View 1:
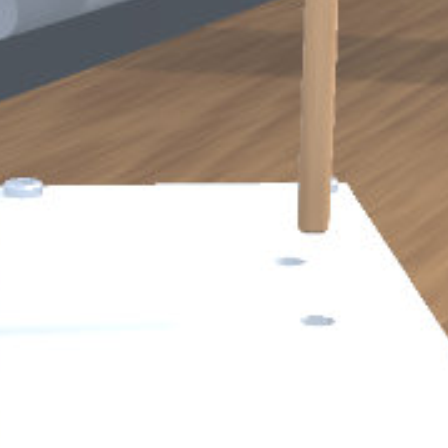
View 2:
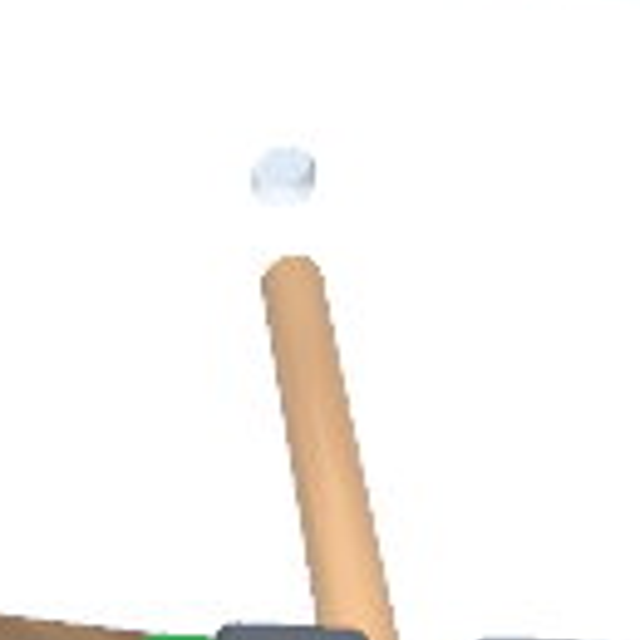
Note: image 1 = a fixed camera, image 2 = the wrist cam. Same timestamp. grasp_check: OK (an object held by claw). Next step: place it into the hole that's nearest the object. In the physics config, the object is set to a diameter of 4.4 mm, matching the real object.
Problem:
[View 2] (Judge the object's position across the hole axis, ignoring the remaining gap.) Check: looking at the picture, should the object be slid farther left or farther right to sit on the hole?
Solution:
Farther right
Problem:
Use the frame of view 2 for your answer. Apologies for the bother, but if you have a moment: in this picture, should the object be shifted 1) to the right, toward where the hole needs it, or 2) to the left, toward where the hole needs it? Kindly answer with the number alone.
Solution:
1
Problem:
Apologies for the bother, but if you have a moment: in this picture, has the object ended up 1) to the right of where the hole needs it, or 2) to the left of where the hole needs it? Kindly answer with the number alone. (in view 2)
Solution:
2
